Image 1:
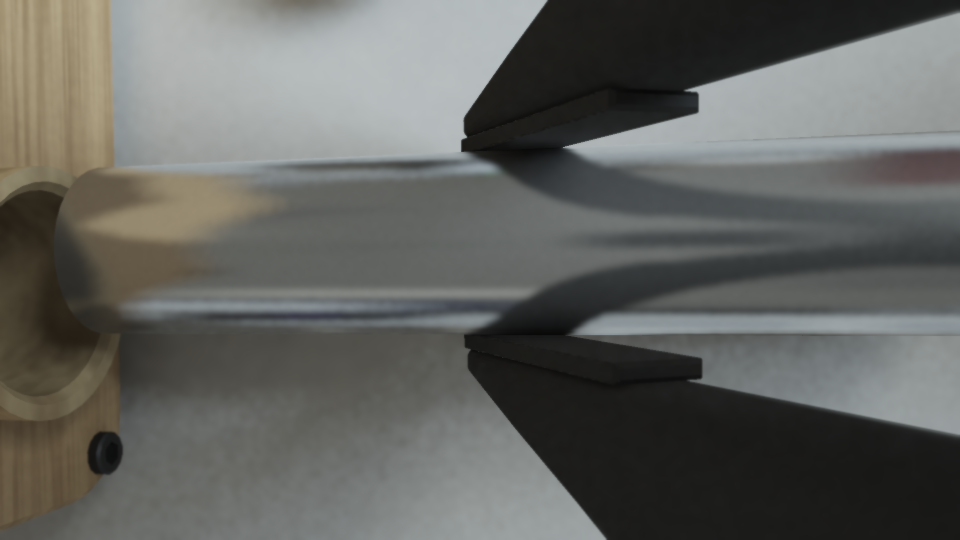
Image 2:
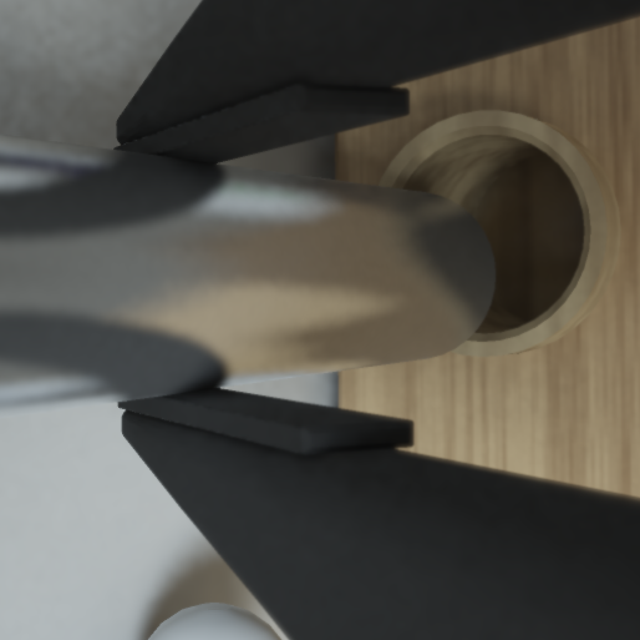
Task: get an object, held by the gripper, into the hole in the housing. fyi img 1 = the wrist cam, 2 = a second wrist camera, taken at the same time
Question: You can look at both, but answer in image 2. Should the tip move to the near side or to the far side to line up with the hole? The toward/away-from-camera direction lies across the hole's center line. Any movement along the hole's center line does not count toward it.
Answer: near side
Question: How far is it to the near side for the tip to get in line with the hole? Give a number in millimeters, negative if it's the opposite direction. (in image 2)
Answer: 6.9
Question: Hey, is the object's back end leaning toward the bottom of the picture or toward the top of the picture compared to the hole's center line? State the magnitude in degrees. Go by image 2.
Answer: 0 degrees
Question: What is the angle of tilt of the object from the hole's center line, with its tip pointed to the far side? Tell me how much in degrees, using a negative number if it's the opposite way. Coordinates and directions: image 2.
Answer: 0
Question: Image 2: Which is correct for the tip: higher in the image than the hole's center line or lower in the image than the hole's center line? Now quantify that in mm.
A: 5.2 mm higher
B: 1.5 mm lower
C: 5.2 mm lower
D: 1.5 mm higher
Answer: C
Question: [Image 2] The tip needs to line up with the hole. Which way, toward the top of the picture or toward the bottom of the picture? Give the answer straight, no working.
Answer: up
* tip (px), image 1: [108, 250]
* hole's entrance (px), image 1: [51, 292]
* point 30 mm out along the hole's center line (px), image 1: [297, 290]
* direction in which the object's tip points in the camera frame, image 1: [-0.97, 0.01, 0.24]
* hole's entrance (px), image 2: [480, 234]
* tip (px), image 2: [413, 275]
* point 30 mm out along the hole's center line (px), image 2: [369, 225]
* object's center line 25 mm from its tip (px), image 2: [315, 276]
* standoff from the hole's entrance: 2.5 mm
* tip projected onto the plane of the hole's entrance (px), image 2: [422, 275]
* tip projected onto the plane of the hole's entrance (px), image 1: [89, 251]
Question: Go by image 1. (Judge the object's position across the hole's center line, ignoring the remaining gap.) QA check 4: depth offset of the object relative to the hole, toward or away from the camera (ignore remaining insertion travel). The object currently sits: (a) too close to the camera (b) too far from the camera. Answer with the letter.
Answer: b
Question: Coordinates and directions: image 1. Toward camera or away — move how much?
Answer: 7.2 mm toward the camera.
